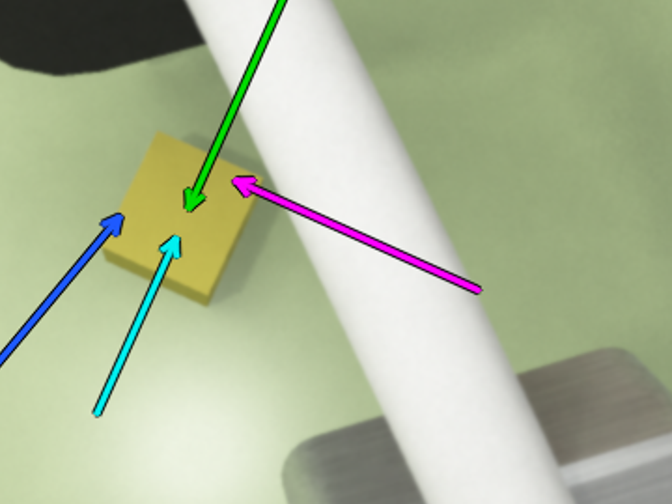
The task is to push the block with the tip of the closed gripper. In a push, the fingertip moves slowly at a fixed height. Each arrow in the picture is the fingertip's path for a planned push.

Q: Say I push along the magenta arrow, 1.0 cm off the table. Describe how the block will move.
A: It slides, and turns counterclockwise by about 25° (seen from above).
